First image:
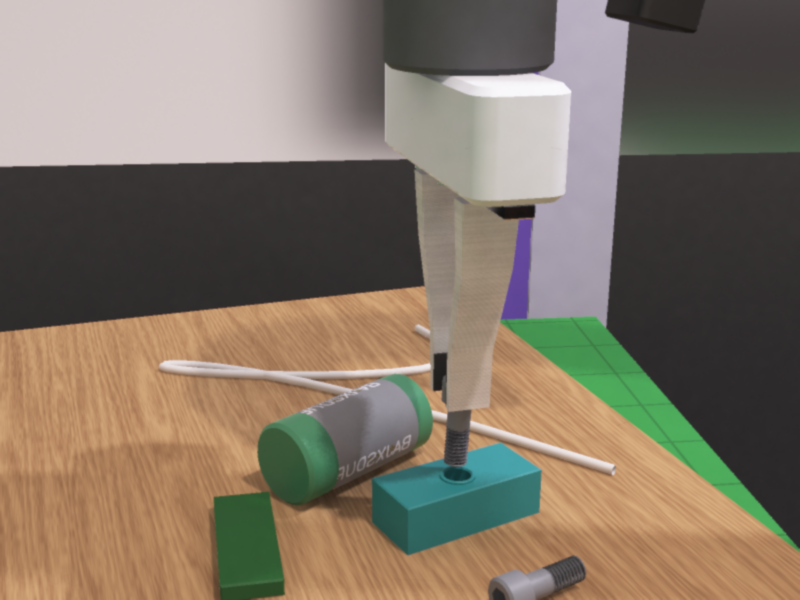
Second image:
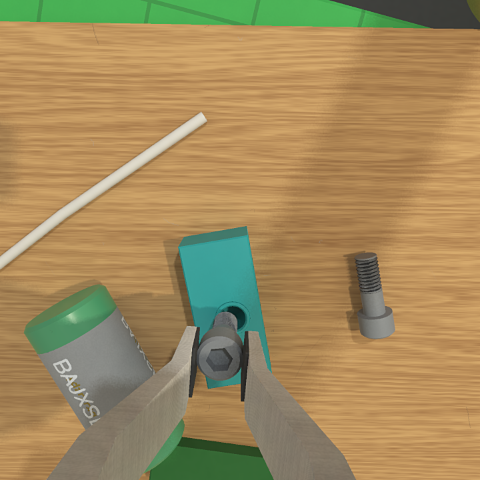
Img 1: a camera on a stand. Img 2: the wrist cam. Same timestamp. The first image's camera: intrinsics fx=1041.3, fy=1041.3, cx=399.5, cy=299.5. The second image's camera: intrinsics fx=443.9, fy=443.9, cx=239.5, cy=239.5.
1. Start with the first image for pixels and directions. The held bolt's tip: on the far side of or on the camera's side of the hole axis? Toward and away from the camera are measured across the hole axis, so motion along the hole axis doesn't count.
Far side
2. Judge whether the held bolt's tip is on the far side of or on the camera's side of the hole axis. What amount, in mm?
3.0 mm to the far side
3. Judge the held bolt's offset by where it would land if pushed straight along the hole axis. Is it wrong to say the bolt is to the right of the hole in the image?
Yes
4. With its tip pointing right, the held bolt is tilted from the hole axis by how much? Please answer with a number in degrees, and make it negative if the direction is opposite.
-3.1
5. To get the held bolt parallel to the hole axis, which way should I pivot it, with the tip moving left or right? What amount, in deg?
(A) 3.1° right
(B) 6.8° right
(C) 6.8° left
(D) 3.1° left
A
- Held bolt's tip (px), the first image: [455, 462]
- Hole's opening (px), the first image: [457, 473]
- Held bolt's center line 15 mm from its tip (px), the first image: [457, 433]
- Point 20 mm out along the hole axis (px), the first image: [458, 436]
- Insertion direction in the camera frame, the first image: [-0.01, 0.95, 0.33]
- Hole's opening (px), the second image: [232, 319]
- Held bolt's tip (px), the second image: [225, 322]
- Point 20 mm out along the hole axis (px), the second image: [231, 336]
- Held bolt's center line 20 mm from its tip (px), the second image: [223, 337]
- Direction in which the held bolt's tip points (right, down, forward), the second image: [0.02, -0.14, 0.99]
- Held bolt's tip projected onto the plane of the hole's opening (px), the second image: [226, 319]
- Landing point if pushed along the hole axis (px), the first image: [454, 470]
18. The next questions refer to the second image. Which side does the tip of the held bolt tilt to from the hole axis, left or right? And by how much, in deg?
1.8° right
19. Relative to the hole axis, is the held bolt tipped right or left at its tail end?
Left
